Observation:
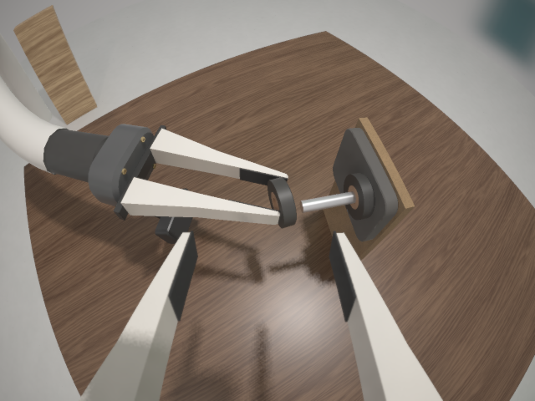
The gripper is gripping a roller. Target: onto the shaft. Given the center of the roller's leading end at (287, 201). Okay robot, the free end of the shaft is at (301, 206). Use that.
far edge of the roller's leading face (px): (282, 202)
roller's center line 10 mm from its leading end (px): (275, 204)
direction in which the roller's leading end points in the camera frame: [0.95, -0.26, 0.18]
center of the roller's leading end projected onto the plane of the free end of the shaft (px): (299, 198)
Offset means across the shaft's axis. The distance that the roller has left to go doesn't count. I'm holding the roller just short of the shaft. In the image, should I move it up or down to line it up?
down
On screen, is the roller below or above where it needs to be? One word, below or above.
above
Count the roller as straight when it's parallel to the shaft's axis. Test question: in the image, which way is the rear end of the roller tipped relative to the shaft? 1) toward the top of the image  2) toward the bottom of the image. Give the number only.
2
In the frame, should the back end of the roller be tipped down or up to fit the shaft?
up
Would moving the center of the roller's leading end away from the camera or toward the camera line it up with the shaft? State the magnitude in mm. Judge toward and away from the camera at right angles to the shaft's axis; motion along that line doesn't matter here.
Can't tell exactly from this view: probably between 6.0 mm toward and 8.0 mm away. I'd look again from closer, or from another side.
